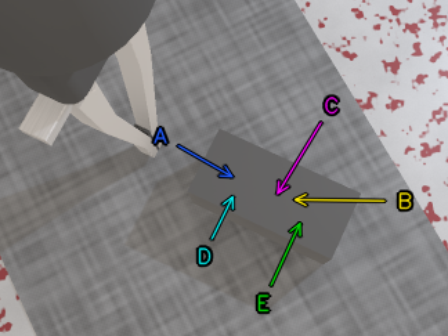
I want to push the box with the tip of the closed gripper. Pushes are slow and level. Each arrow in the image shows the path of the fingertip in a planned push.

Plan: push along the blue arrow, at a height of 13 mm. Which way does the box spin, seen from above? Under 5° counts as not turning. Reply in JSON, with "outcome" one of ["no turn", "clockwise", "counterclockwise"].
{"outcome": "no turn"}
